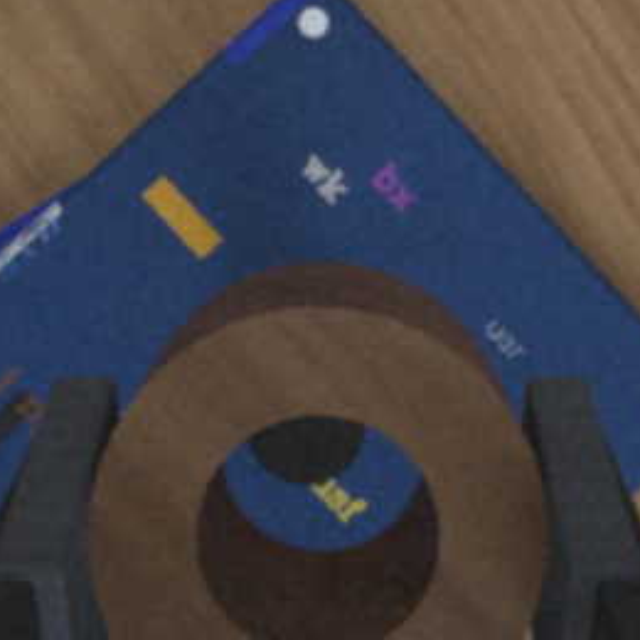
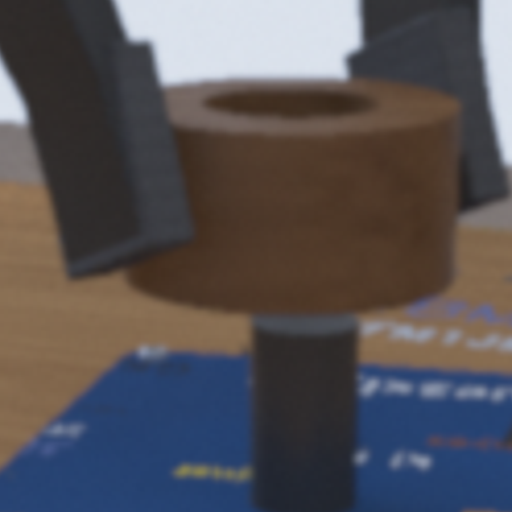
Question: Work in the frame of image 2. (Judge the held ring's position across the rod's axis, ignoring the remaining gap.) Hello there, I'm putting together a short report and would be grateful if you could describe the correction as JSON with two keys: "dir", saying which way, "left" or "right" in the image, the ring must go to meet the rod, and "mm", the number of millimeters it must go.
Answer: {"dir": "right", "mm": 2.1}

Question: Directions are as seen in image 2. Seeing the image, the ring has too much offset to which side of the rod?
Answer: The left
